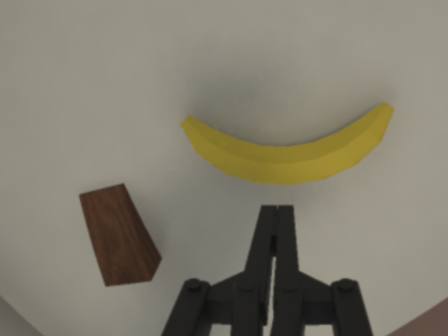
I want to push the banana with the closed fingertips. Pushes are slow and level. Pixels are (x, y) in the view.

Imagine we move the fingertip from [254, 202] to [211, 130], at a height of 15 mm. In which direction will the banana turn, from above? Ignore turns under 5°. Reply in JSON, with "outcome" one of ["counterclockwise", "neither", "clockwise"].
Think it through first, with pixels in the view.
In the view, it goes mostly up.
The center of mass is at [288, 154].
The push's line passes left of the center of mass.
Pushing up, left of the center of mass, turns it clockwise.
Answer: {"outcome": "clockwise"}
